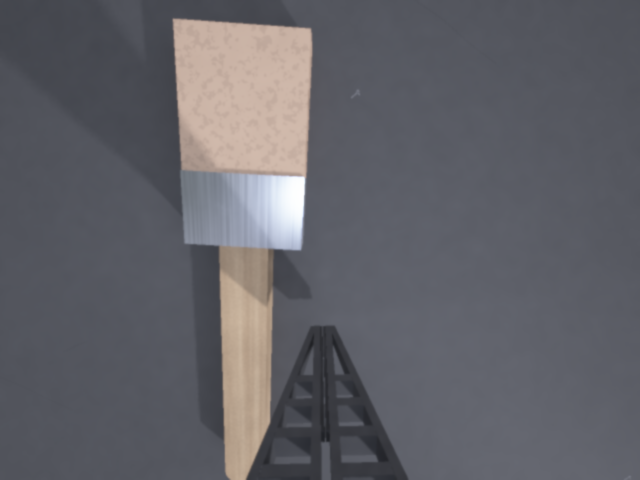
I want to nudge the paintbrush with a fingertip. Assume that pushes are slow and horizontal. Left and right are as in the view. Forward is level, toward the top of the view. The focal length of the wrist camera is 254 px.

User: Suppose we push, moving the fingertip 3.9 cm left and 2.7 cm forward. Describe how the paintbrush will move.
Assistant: It slides, and turns clockwise by about 15° (seen from above).
